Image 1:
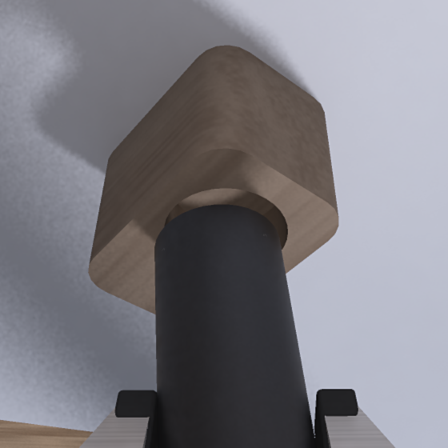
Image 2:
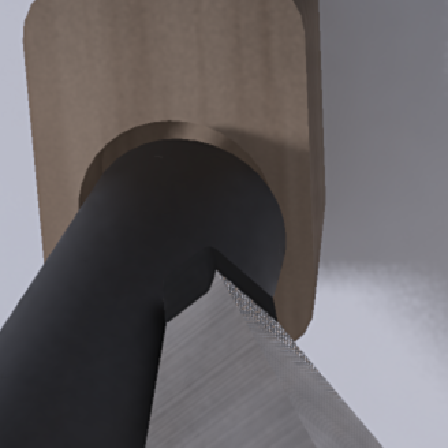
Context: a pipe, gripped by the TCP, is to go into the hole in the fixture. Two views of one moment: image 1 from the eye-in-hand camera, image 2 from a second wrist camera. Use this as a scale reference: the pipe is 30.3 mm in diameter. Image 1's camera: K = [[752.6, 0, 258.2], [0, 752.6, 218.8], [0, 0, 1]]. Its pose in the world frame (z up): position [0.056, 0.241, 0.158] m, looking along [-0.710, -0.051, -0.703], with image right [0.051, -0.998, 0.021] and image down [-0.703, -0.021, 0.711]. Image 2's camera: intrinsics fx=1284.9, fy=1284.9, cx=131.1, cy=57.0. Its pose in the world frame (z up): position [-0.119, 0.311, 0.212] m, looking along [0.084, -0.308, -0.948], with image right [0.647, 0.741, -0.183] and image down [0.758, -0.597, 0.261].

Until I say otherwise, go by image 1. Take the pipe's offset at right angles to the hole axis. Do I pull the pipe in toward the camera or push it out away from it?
Push it out away from the camera, 1.5 mm.
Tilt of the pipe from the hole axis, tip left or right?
left
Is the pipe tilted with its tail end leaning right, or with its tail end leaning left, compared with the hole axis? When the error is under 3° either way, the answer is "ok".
right
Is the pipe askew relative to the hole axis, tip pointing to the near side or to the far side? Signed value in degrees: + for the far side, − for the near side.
0.4
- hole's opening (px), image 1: [226, 233]
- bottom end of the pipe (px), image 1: [217, 249]
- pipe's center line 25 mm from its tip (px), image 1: [225, 333]
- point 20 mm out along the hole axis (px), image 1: [225, 296]
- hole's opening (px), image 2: [175, 215]
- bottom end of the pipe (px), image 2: [185, 232]
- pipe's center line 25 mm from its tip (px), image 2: [146, 317]
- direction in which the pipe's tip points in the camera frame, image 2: [0.24, -0.32, 0.92]
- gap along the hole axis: 6.8 mm
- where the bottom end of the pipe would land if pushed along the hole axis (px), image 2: [191, 215]
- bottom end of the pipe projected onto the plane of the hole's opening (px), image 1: [218, 229]
